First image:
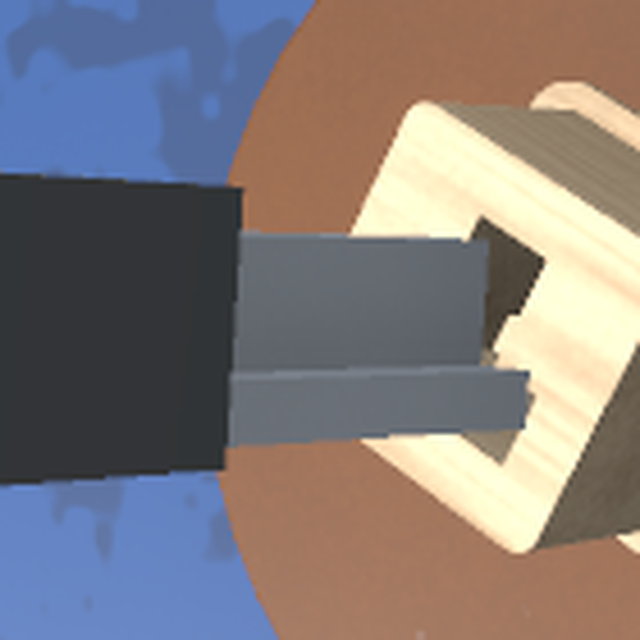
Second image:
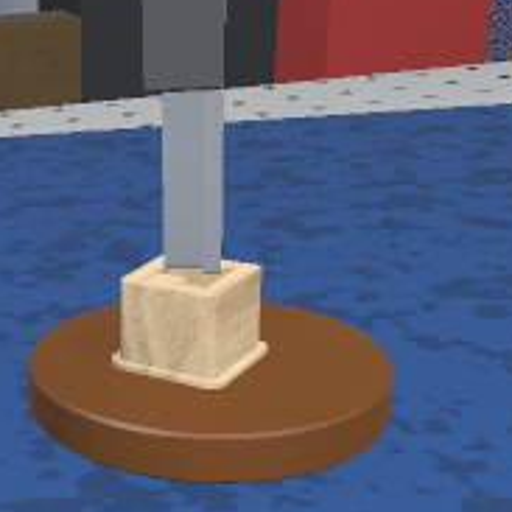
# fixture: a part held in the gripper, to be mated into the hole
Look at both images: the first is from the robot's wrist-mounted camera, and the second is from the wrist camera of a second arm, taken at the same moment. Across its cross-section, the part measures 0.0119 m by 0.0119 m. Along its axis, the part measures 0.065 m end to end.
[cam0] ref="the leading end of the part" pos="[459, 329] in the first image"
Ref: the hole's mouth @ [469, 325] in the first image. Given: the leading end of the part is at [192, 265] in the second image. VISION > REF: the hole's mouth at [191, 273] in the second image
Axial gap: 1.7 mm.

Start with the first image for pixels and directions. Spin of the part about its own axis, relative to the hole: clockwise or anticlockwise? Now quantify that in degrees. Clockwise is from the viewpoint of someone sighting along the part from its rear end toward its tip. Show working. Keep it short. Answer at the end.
Across its tip, its midline runs from [453, 419] to [465, 238]
Matched to the hole, that would run from [421, 406] to [497, 250]
So it's rolled about 26° anticlockwise
So: anticlockwise, 26°
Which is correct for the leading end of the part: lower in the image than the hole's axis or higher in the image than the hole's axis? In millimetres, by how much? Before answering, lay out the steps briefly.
Tip at [459, 329], hole at [469, 325]
Gap along the axis ≈ 1.7 mm
Pushed straight in, it lands at [473, 328]
Its miss has a component of 3.2 px toward the bottom of the picture
Scale that way ≈ 15.11 px/mm
Offset = 3.2 / 15.11 = 0.2 mm
So: lower, 0.2 mm
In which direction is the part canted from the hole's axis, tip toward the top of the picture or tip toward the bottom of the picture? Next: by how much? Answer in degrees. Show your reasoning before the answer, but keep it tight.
Tip at [459, 329]
20 mm back along its center line: [269, 332]
If it were straight, that would be at [276, 340]
The difference has a component of 8.6 px toward the top of the picture
At about 16.54 px/mm, that's 8.6 / 16.54 = 0.5 mm
Its rear end leans asin(0.5 / 20) = 1° that way, so its tip points toward the bottom of the picture
So: down, 1°
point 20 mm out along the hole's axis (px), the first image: [289, 335]
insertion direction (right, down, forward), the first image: [0.64, -0.03, 0.76]
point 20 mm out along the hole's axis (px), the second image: [193, 182]
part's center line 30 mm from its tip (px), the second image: [192, 127]
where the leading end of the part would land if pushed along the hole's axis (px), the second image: [192, 272]
